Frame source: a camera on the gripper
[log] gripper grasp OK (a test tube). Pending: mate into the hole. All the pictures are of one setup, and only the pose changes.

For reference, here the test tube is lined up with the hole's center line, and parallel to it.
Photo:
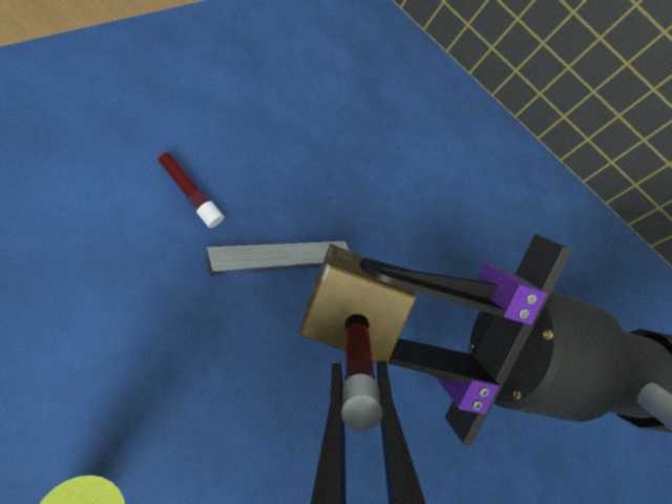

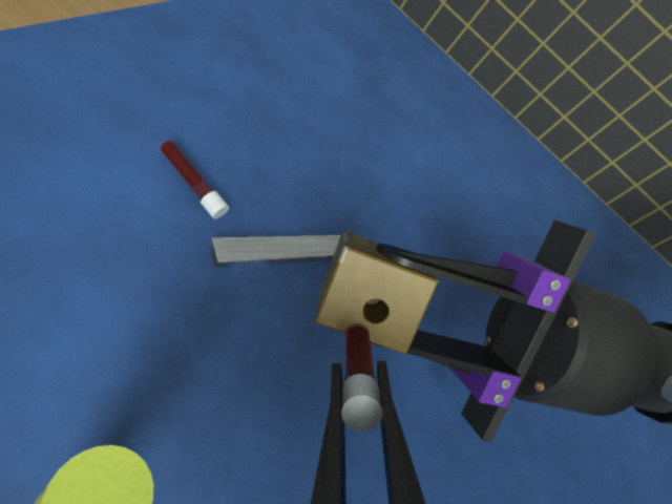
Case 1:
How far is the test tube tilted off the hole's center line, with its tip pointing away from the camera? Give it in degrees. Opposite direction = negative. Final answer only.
-1.2
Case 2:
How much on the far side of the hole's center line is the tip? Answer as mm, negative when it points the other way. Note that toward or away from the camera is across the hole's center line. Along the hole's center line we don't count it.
8.1
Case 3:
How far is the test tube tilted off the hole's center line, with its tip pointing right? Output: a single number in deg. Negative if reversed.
1.2

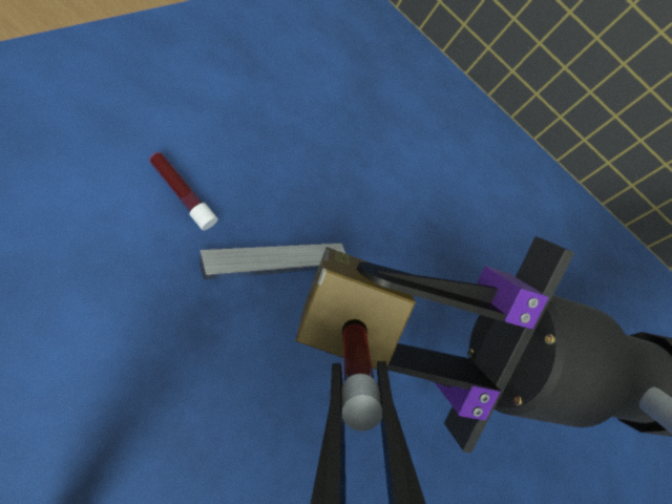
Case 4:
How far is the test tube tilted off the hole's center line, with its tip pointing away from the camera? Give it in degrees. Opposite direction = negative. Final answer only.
0.0
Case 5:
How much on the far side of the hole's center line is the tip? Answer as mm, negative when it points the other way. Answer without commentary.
0.0
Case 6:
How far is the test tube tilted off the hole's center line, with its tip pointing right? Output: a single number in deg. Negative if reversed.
-0.6

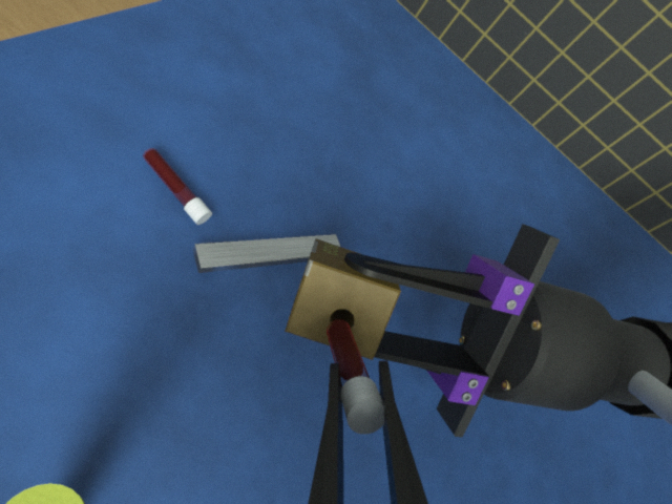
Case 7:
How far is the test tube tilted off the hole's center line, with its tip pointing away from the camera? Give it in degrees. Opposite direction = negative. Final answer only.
-2.4
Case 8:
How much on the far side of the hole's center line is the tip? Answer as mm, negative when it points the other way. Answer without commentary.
0.1
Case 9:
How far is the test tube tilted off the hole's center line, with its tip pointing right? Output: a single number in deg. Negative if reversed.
-9.8

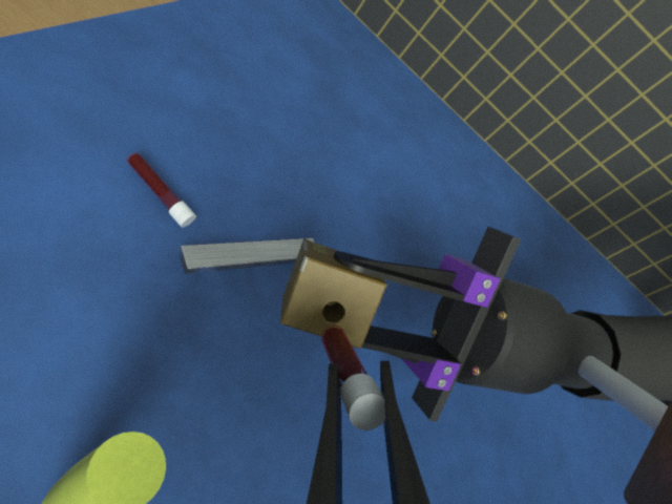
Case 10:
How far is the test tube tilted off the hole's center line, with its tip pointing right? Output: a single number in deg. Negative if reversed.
-6.6

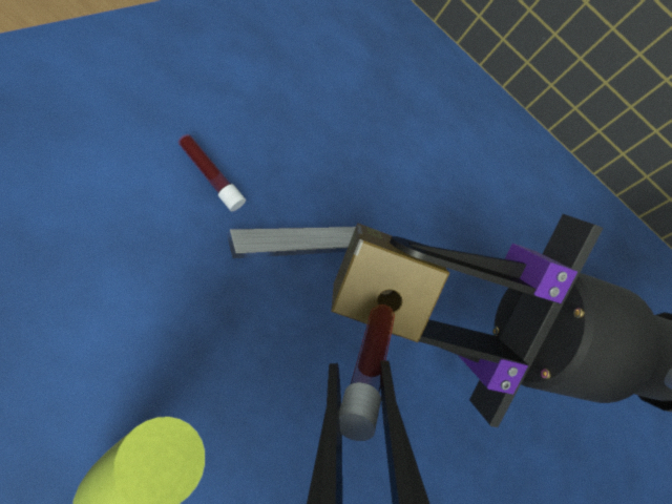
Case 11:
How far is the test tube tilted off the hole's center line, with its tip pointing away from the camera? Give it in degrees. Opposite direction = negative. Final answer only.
-12.8
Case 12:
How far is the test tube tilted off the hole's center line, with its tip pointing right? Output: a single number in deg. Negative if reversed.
15.9
